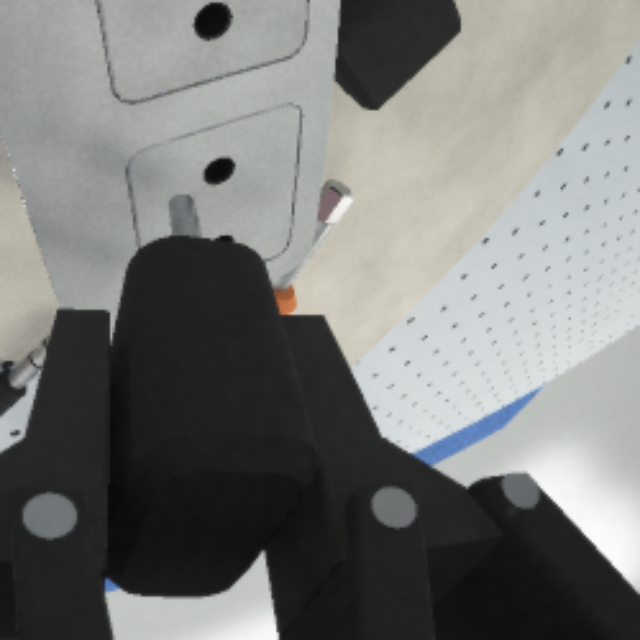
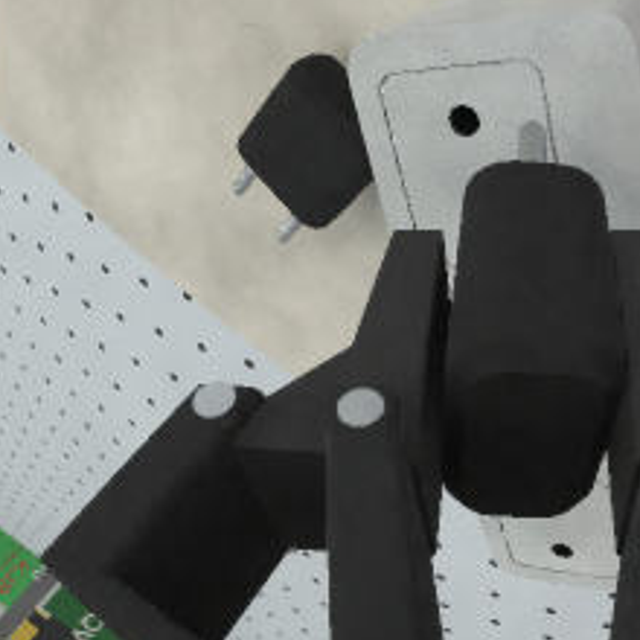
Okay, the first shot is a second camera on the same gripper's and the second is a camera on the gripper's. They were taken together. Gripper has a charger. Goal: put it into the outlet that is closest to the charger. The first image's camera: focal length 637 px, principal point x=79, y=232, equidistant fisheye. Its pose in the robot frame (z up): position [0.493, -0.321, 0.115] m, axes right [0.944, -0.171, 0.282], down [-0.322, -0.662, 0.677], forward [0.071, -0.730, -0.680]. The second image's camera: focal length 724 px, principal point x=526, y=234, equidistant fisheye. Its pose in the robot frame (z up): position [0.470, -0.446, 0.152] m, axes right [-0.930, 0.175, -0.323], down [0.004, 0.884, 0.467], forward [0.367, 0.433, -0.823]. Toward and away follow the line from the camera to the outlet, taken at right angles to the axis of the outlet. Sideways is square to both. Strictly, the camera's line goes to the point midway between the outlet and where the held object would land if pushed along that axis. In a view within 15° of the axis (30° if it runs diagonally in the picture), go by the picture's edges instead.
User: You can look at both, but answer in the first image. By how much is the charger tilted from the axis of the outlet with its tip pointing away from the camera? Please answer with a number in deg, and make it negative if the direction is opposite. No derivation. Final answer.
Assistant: +18
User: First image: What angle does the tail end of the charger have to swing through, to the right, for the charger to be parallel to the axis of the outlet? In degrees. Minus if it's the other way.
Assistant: +11
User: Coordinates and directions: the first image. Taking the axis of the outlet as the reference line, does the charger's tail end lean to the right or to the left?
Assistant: left
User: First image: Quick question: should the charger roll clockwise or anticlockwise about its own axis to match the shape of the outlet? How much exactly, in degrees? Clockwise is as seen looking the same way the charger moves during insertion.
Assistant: 18 degrees anticlockwise
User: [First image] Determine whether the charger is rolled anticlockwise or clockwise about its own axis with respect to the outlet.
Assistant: clockwise
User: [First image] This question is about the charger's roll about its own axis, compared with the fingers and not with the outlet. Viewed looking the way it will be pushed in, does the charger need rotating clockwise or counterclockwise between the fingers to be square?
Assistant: counterclockwise
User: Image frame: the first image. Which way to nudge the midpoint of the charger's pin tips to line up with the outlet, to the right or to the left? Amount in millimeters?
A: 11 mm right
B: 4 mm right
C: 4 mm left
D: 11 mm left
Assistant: A
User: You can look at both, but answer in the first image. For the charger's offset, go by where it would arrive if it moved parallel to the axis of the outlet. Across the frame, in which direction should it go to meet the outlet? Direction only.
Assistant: right
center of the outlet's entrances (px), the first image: x=220, y=211
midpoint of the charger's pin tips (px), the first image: x=170, y=252
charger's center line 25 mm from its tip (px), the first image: x=183, y=361
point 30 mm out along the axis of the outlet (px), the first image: x=304, y=346
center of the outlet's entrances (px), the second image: x=475, y=171
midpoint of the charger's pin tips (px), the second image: x=526, y=180
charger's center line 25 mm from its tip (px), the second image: x=526, y=285
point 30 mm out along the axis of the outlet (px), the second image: x=395, y=255
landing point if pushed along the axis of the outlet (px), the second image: x=535, y=168
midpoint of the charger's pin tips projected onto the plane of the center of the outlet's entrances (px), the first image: x=159, y=232
